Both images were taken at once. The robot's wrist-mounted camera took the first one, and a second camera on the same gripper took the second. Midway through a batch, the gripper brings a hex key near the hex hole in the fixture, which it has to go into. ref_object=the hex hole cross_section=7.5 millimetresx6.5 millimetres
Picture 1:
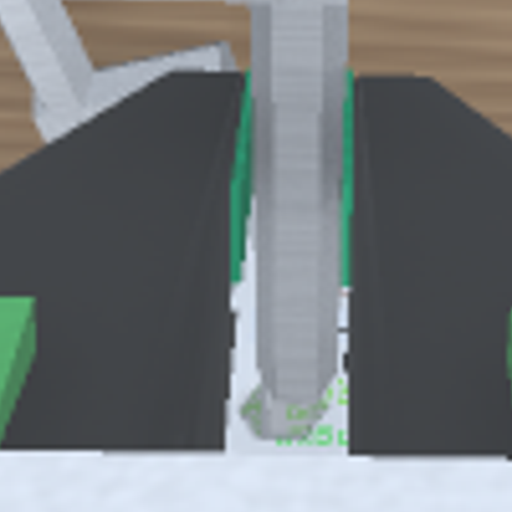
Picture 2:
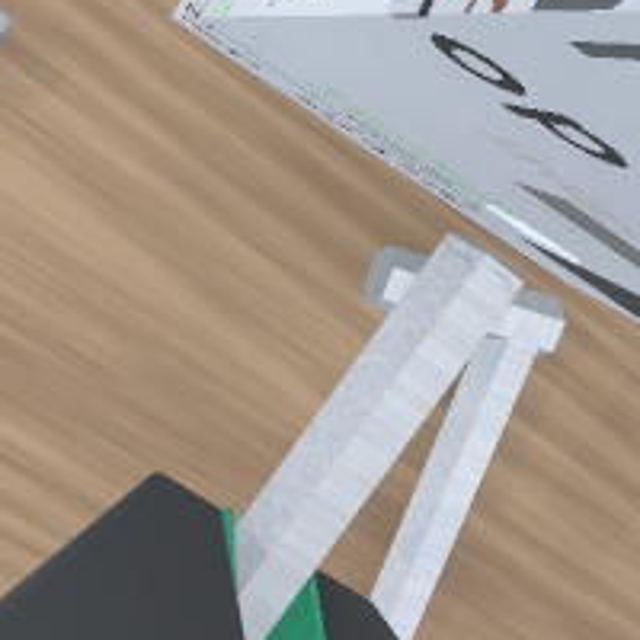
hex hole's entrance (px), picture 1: (283, 402)
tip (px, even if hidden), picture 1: (297, 376)
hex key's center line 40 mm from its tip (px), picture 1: (298, 28)
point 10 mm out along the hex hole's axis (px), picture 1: (275, 322)
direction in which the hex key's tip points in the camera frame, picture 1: [-0.03, 0.79, 0.62]
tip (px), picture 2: (488, 256)
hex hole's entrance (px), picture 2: (531, 232)
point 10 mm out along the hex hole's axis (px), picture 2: (444, 355)
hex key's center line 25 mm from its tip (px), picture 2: (272, 554)
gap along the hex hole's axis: 2.8 mm
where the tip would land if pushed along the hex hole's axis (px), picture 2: (513, 221)
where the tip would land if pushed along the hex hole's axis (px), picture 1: (299, 398)

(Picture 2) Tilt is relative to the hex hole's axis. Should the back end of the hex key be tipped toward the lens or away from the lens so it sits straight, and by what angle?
Away from the lens, 6°

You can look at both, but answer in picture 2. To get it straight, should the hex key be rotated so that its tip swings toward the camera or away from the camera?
Toward the camera

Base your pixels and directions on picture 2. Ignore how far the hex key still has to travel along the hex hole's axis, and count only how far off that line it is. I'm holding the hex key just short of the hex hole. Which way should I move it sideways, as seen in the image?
Right.

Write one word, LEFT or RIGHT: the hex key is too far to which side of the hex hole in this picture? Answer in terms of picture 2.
LEFT
